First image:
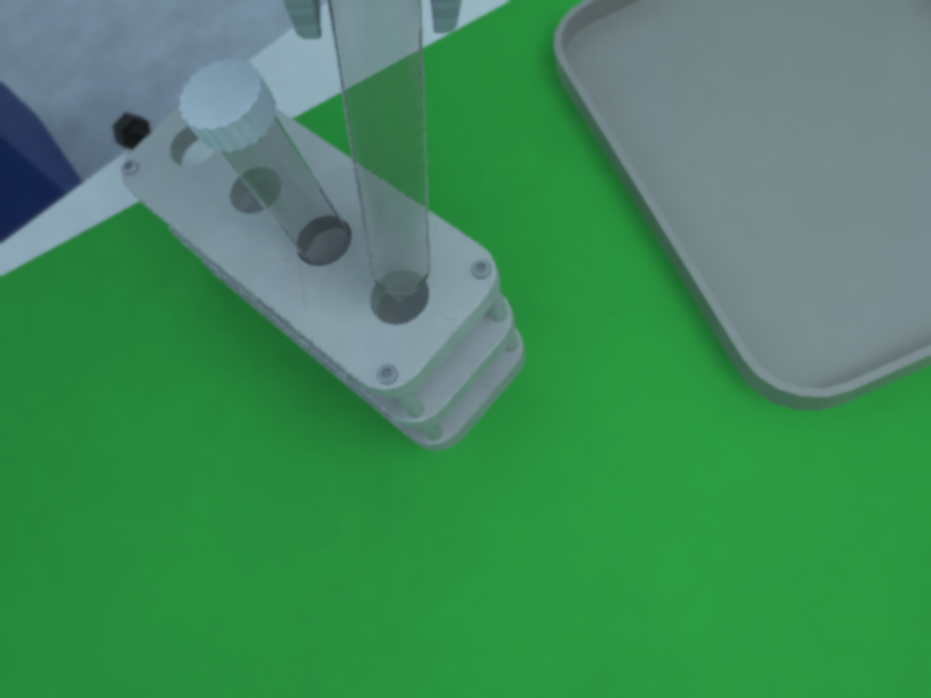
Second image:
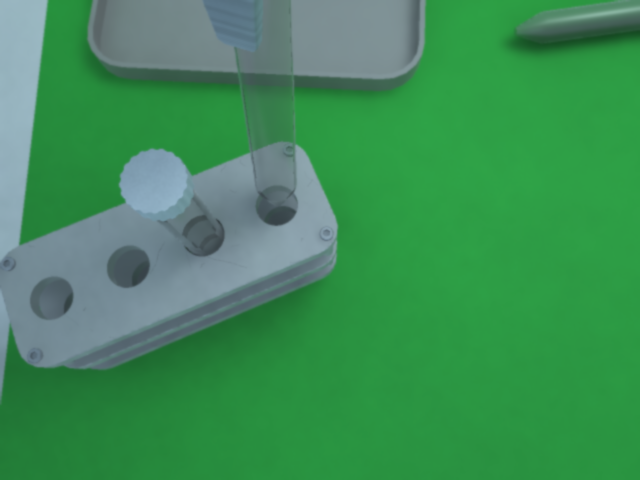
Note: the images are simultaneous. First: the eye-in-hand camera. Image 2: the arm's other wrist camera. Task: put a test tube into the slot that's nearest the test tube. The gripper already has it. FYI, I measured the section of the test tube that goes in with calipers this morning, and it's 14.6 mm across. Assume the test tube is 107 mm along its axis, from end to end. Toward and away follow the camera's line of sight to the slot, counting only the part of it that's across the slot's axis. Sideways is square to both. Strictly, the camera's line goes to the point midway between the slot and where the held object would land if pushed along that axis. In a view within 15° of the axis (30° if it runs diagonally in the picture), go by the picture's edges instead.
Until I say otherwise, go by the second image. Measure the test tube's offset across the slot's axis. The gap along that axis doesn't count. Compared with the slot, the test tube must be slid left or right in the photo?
Left
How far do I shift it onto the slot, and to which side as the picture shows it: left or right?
0.7 mm to the left
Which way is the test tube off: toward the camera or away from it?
Away from the camera, 0.8 mm.
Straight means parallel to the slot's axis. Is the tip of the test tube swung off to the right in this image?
No.
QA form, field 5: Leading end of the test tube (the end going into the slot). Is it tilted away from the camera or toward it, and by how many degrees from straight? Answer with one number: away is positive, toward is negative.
-12°
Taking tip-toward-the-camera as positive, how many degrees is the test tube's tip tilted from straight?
12 degrees
